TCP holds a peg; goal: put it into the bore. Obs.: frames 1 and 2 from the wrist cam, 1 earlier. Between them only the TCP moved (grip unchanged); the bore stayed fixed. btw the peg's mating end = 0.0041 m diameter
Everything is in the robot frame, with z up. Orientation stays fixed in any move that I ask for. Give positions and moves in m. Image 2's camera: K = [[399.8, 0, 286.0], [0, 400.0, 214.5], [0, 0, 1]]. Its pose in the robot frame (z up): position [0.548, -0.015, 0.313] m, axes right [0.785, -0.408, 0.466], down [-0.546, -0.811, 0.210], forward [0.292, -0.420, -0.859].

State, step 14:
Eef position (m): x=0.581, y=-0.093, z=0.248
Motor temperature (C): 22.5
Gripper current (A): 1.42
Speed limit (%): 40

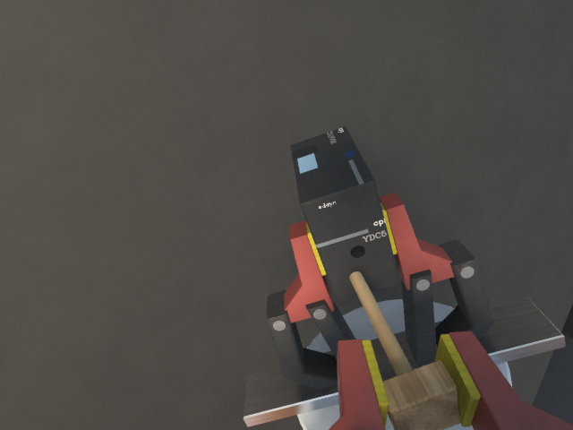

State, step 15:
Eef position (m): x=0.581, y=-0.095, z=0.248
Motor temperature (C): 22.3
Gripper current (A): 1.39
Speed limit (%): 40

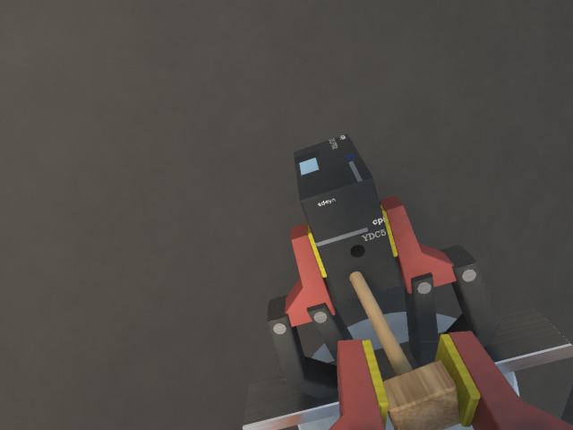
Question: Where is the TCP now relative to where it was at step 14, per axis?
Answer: x=0.000, y=-0.002, z=0.000
